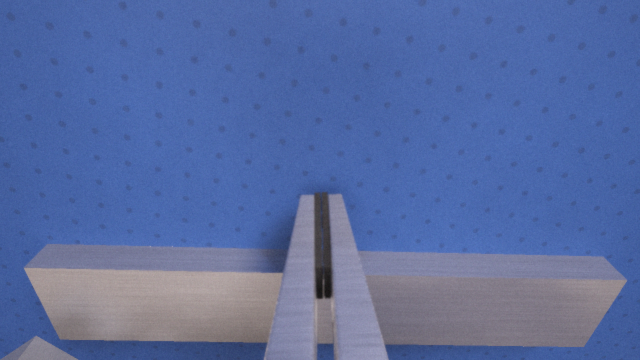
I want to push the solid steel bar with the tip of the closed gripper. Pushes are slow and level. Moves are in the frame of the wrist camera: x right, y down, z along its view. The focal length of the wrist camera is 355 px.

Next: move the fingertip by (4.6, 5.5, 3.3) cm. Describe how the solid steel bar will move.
It slides, and turns clockwise by about 20° (seen from above).

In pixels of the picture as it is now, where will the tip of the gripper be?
(427, 329)

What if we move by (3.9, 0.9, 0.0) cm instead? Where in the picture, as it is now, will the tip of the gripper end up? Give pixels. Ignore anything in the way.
(434, 234)

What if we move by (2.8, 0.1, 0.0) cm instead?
(401, 211)
